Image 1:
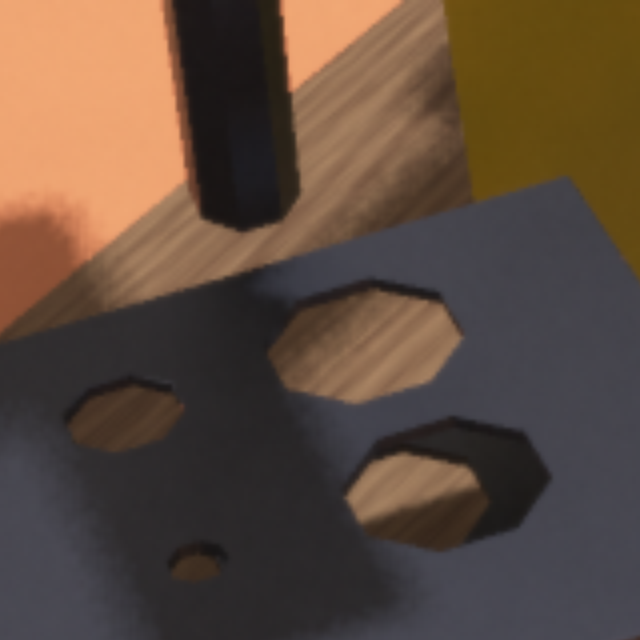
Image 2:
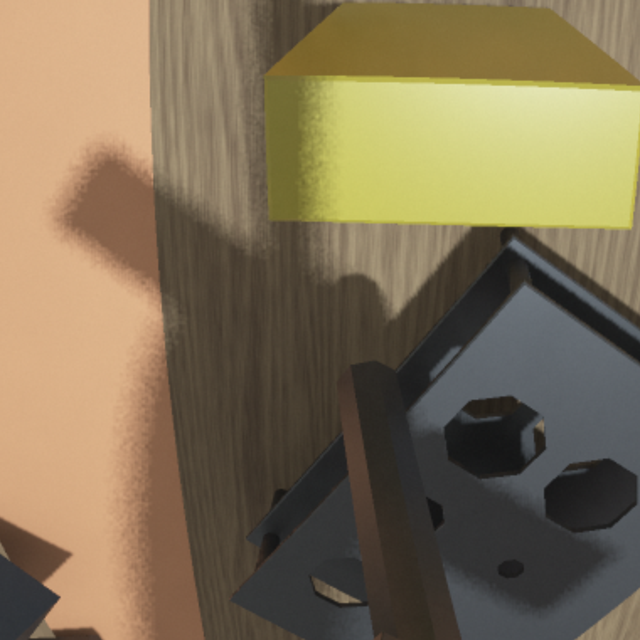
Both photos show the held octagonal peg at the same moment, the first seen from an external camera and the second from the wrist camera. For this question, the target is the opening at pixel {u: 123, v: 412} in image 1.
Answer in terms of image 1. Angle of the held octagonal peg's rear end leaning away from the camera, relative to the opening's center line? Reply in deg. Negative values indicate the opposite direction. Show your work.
If it were straight, the held octagonal peg would be seen about 56° from end-on
It's seen about 45° from end-on
Its rear end leans 56 - 45 = 11° closer to the camera, so its tip points farther from the camera
Answer: -11
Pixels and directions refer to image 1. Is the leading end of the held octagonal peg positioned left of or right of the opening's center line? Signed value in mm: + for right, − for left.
+19.4
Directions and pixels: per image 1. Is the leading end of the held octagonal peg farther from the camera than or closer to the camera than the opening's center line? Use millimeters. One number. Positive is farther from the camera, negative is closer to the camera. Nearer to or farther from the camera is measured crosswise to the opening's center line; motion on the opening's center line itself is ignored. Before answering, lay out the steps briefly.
Image 1: tip at (244, 191), opening at (123, 412)
Image 2: tip at (368, 386), opening at (416, 517)
Let g be the gap along the axis, d the offset away from image 1's camera, and s the offset to the right in image 1
s ≈ 19.4 mm
In image 1 it looks 22.0 mm out along the axis: 0.8 g + 0.6 d - 0.02 s = 22.0
In image 2 it looks -26.7 mm out along the axis: 0.66 g - 0.53 d - 0.54 s = -26.7
Solving: g = 2.6 mm, d = 33.8 mm
Answer: +33.8
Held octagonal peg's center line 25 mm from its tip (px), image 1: (225, 30)
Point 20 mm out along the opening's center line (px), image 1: (85, 265)
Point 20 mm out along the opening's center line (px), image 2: (414, 577)
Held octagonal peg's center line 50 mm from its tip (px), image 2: (404, 572)
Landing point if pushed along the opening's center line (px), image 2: (368, 379)
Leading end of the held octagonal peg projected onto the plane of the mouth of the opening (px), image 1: (248, 209)
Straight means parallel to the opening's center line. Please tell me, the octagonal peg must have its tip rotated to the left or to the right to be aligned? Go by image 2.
To the right.
